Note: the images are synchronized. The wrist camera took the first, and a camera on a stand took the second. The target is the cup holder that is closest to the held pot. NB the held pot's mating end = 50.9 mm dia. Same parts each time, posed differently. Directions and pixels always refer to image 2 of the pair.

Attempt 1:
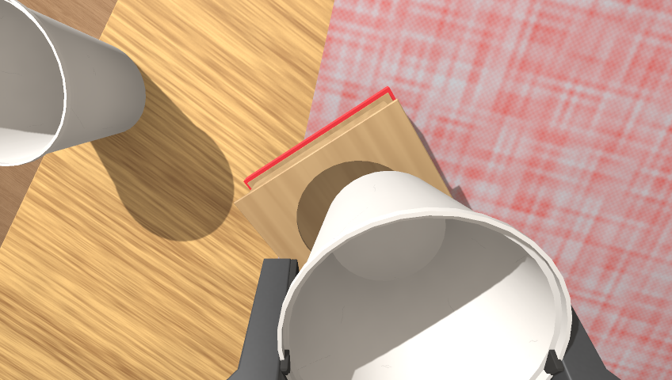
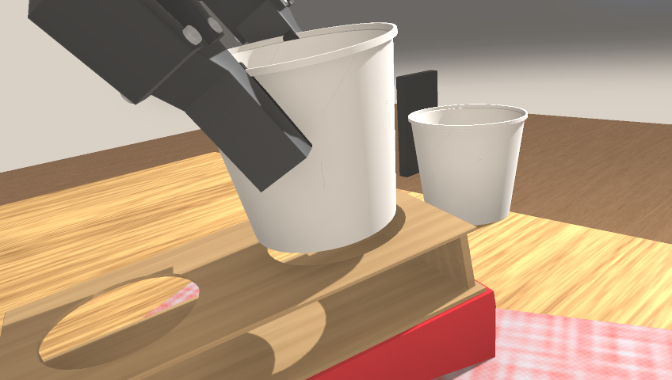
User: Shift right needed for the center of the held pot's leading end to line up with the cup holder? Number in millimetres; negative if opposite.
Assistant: 2.5
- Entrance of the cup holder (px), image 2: x=335, y=228
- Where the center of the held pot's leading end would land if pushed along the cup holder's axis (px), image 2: x=331, y=242

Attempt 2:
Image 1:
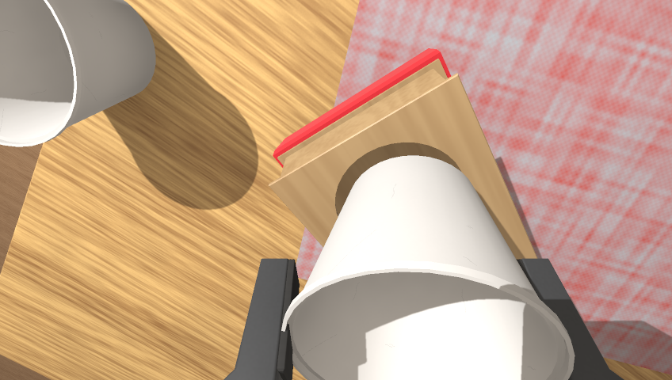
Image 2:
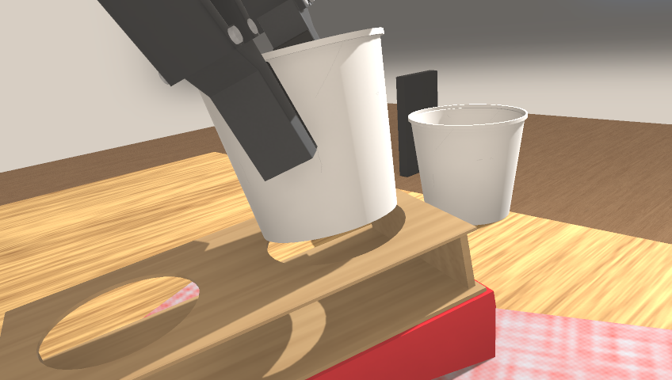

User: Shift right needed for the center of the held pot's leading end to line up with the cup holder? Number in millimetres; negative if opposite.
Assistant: 0.9
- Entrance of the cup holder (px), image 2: x=335, y=228
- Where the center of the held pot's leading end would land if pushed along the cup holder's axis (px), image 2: x=333, y=232

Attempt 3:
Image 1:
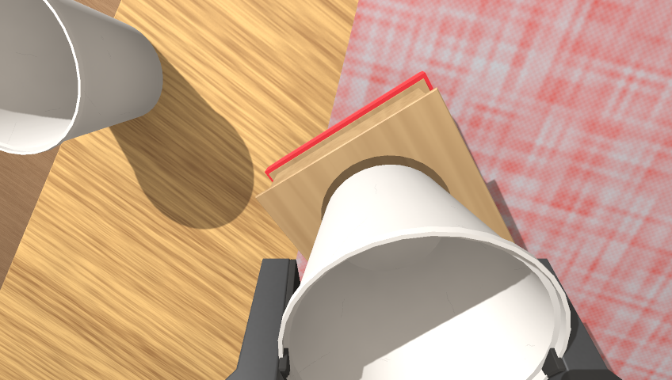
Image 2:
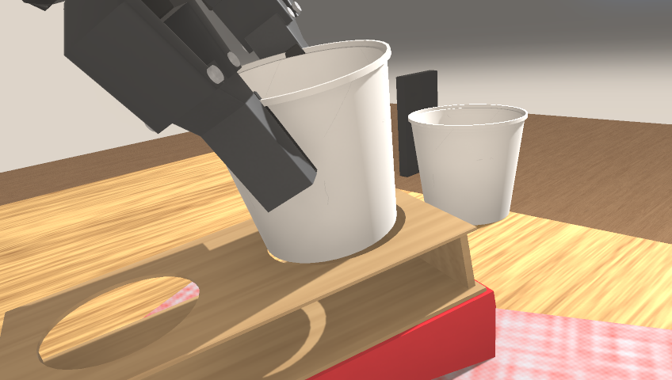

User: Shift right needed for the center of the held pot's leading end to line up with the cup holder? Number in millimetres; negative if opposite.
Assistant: 1.5
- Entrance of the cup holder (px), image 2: x=335, y=228
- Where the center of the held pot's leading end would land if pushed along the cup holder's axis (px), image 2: x=331, y=229

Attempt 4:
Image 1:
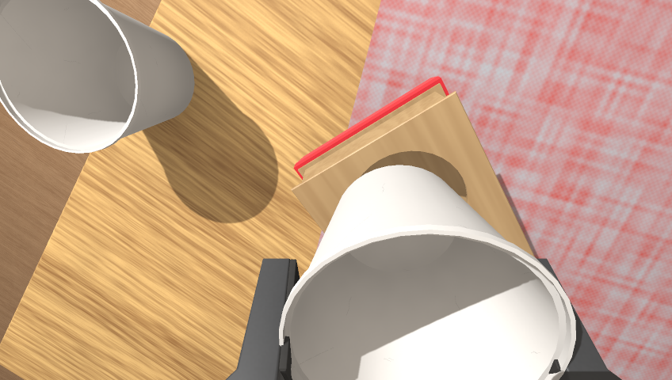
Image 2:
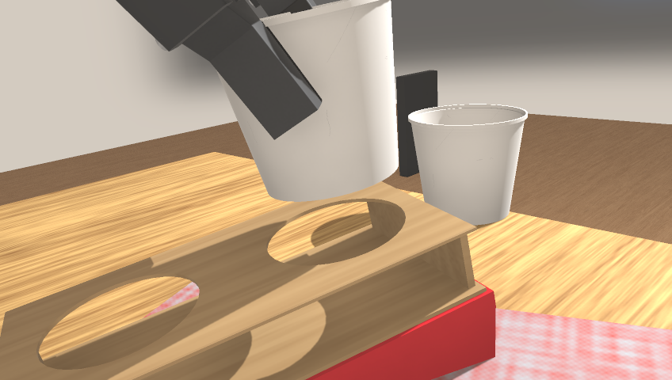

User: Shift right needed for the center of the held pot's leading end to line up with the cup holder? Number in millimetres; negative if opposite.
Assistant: -3.9
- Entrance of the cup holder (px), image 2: x=335, y=228
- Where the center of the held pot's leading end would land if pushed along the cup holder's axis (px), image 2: x=343, y=218

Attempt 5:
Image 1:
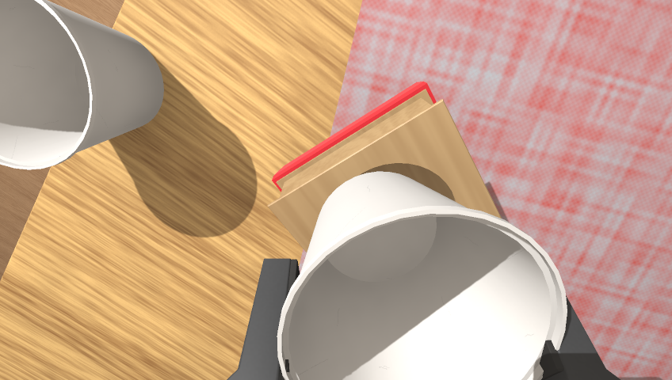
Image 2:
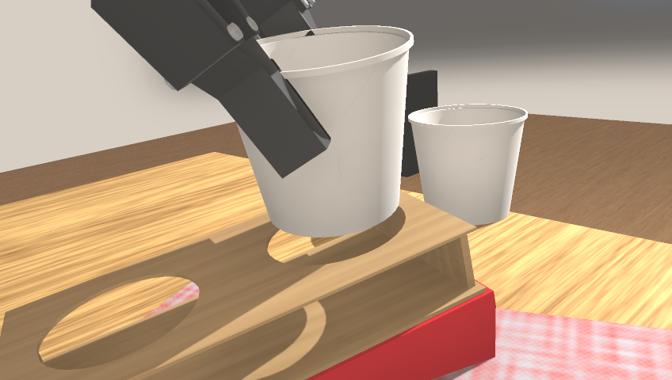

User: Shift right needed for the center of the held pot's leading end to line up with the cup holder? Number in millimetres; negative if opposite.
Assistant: -1.7
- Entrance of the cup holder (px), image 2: x=335, y=228
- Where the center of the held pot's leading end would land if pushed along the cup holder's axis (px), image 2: x=337, y=219

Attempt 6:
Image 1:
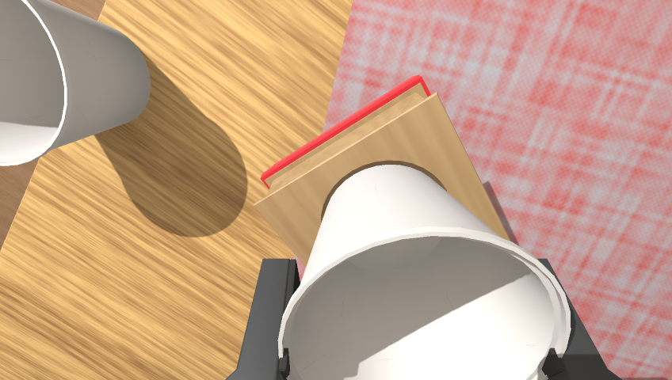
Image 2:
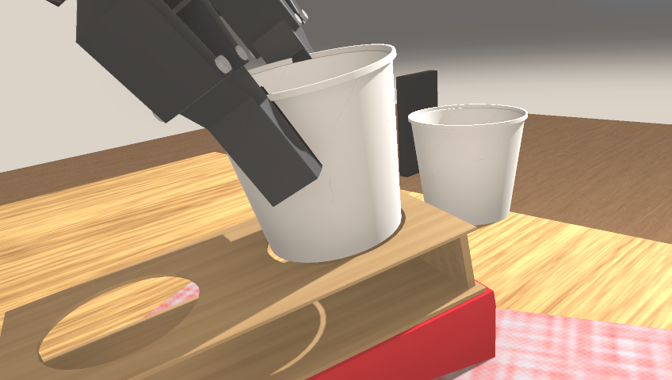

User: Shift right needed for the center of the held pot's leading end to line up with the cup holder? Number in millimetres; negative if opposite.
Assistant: 0.0
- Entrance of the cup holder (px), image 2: x=335, y=228
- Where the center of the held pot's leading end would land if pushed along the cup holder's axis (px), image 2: x=335, y=228
